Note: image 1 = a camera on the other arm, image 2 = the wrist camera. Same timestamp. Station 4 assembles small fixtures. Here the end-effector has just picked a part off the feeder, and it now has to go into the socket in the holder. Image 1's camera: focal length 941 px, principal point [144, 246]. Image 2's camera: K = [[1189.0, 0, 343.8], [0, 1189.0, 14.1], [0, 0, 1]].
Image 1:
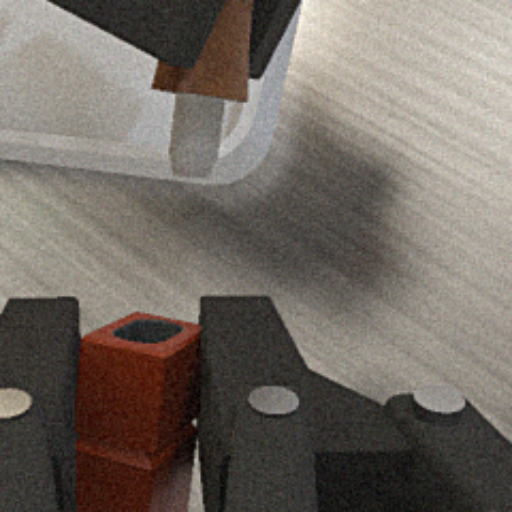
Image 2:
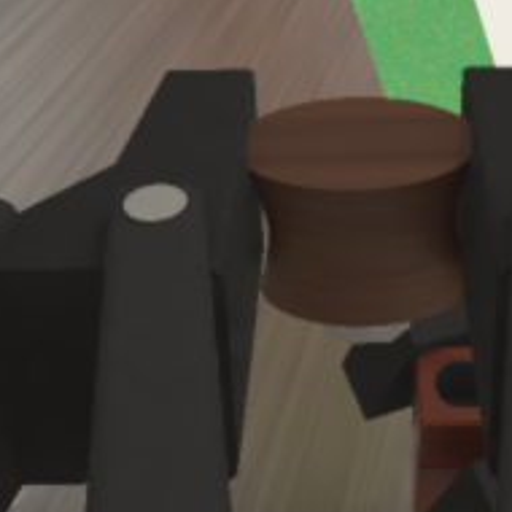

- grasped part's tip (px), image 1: [191, 176]
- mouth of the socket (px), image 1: [149, 330]
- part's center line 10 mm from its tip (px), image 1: [201, 94]
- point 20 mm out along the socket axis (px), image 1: [169, 152]
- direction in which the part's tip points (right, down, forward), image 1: [-0.12, 0.98, 0.14]
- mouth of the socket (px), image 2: [481, 383]
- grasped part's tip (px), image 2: [367, 329]
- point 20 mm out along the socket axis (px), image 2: [493, 296]
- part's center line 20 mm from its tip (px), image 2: [361, 225]
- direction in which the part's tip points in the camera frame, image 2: [0.05, 0.69, 0.73]
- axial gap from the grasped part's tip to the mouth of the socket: 16.5 mm
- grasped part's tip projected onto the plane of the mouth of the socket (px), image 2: [368, 399]
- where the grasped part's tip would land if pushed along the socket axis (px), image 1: [175, 306]
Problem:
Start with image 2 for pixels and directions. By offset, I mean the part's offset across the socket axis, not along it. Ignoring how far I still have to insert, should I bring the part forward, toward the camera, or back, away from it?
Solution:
I should bring it back.
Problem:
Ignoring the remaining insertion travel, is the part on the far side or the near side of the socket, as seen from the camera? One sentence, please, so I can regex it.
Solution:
It is on the near side.
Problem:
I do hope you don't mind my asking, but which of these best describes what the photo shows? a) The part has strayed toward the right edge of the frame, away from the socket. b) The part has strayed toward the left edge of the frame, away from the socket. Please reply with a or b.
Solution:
b
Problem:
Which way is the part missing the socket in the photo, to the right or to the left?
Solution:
It's missing it to the left.
